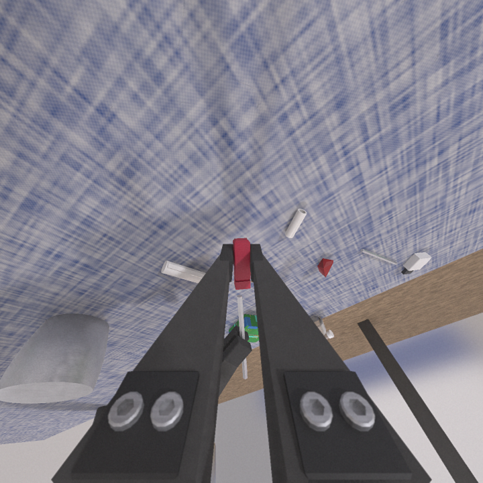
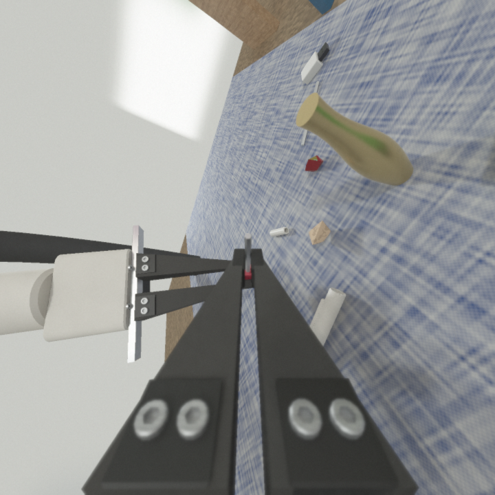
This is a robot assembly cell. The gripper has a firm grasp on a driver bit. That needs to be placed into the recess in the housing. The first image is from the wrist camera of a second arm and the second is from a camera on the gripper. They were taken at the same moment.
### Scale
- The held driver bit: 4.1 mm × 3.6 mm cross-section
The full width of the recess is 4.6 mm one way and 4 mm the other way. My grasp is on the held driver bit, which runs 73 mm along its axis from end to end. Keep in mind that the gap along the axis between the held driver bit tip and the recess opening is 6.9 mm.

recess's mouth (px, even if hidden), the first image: (242, 286)
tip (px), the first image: (239, 295)
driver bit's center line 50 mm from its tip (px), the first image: (243, 353)
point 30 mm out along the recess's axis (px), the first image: (242, 322)
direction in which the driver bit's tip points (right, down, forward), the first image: [-0.06, -0.97, -0.23]
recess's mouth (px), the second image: (248, 269)
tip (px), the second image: (247, 270)
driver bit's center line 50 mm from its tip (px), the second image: (248, 251)
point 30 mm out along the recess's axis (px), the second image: (248, 261)
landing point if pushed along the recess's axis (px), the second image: (247, 272)
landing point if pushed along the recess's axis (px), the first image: (239, 287)
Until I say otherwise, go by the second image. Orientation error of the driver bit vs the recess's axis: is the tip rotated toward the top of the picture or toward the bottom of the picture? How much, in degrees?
down, 2 degrees
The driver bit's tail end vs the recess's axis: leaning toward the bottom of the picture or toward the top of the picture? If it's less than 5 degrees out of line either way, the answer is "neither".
neither
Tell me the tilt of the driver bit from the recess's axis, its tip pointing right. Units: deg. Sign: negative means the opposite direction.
0
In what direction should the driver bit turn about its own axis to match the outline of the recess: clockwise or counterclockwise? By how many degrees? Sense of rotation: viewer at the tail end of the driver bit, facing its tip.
Can't tell exactly from this view: somewhere between 9 degrees counterclockwise and 61 degrees counterclockwise. A closer look or another angle would help.
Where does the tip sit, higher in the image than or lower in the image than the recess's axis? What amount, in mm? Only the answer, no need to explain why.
lower, 2.1 mm
